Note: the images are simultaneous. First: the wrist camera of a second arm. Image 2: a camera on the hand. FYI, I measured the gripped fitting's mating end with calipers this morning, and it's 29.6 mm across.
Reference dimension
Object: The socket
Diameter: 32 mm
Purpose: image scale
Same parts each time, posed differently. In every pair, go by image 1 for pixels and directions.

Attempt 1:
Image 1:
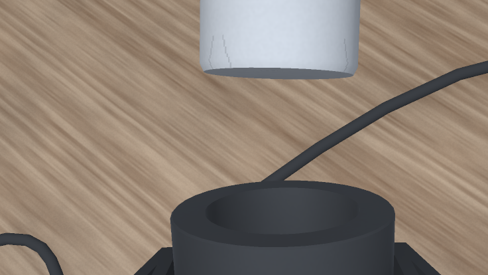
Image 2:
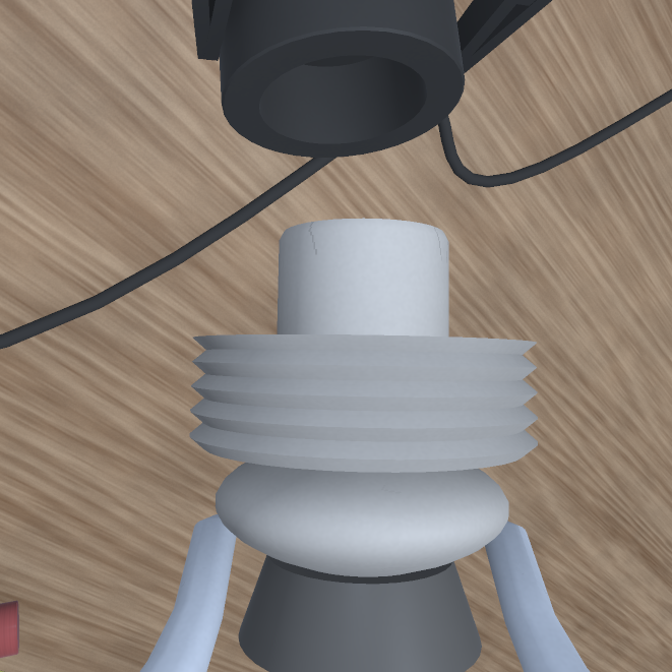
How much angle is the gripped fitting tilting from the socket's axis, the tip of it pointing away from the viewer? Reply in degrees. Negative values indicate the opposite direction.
-9
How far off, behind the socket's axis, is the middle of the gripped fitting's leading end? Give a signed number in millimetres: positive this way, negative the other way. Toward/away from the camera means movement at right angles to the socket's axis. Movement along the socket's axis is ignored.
-4

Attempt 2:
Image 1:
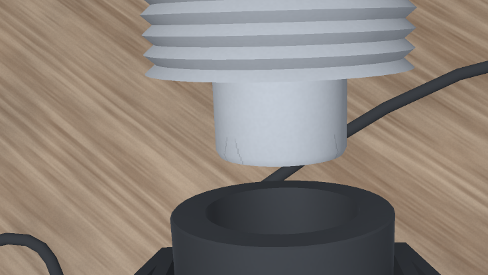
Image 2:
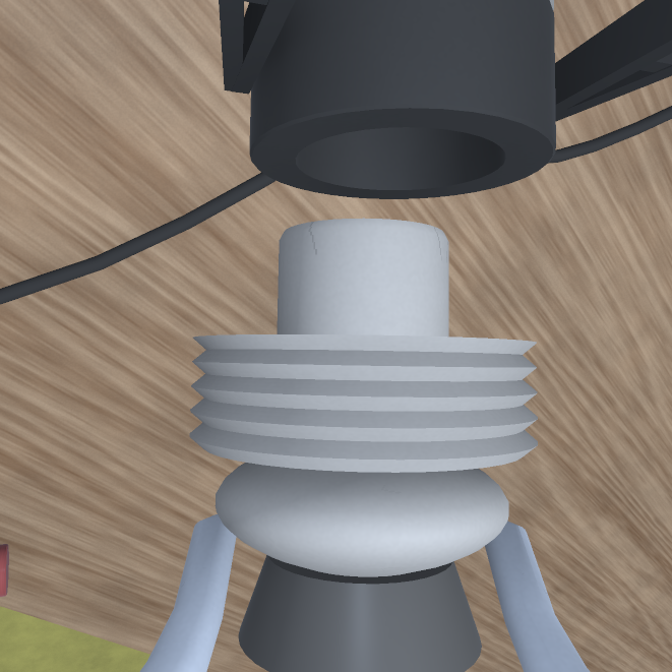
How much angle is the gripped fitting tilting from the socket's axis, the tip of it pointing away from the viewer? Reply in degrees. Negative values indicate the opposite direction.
0
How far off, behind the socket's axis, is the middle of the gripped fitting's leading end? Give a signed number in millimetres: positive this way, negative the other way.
16

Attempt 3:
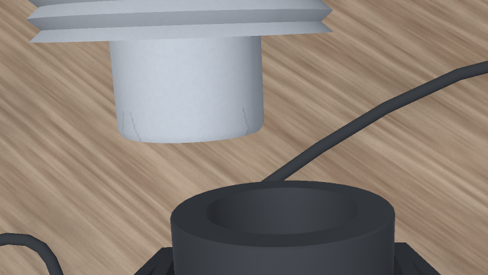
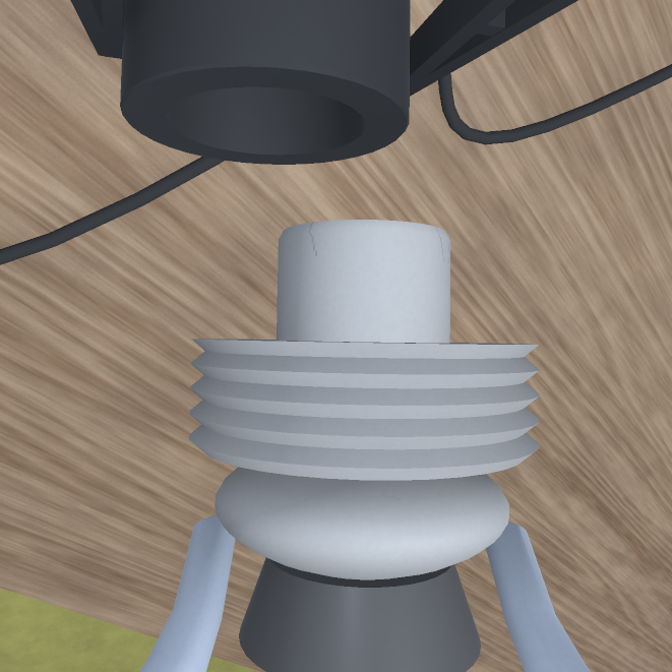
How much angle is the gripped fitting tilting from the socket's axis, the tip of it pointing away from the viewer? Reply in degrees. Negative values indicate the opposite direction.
-1
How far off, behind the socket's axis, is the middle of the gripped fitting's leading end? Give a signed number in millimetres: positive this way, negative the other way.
4
